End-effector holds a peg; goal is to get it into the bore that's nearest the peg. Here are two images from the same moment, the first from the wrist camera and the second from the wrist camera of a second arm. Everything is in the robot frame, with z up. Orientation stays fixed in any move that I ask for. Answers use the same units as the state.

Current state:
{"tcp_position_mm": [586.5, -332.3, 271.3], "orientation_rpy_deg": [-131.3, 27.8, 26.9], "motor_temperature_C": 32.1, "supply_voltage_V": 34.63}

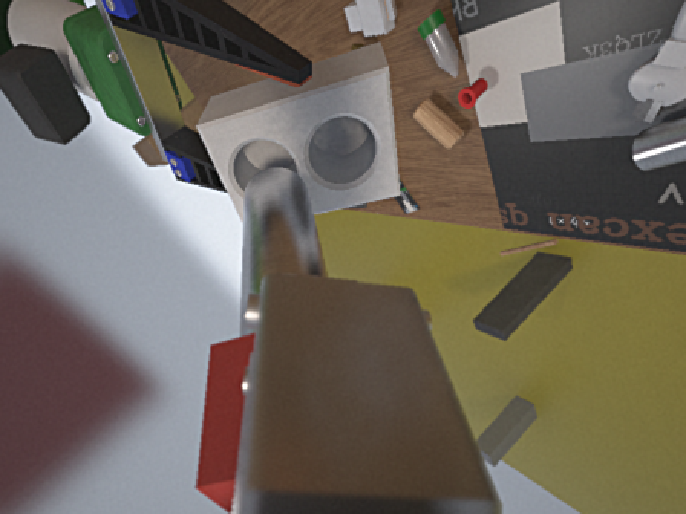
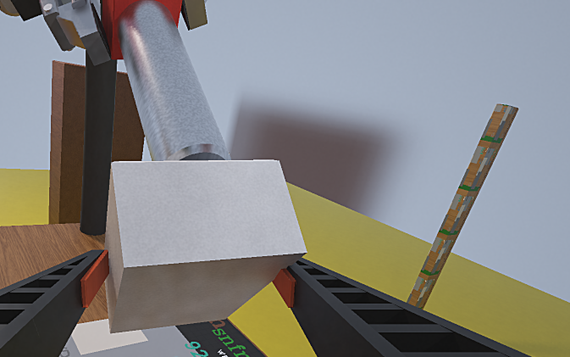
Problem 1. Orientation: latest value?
[-131.3, 27.8, 26.9]
